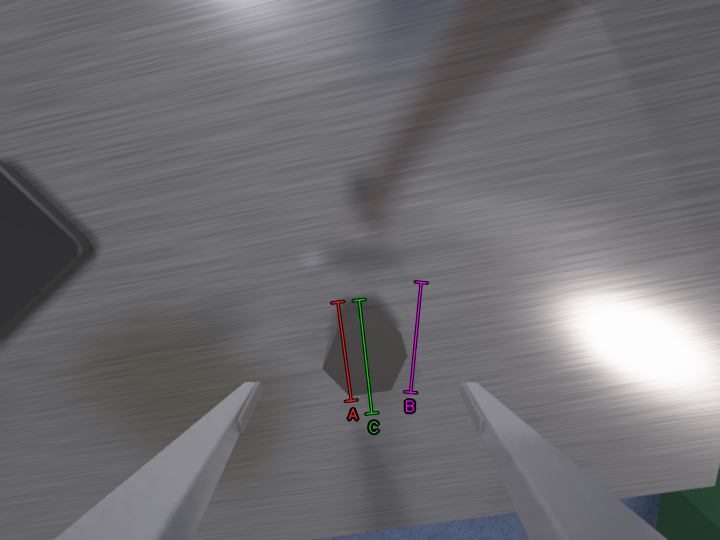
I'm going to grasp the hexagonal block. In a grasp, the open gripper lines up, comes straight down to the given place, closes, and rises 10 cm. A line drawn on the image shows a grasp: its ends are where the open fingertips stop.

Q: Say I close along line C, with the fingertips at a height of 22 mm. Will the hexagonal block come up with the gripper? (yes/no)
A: yes
